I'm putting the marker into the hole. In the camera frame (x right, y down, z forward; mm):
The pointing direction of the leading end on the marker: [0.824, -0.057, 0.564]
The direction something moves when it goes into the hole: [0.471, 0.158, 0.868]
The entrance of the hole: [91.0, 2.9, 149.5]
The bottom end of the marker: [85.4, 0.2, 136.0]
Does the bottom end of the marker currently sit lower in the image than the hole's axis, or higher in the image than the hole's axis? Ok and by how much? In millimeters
0 mm

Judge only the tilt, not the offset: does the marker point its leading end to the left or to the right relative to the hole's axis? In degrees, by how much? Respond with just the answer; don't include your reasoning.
Right, 28 degrees

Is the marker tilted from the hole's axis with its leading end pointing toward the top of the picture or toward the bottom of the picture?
Up

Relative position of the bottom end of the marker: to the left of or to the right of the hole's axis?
Right
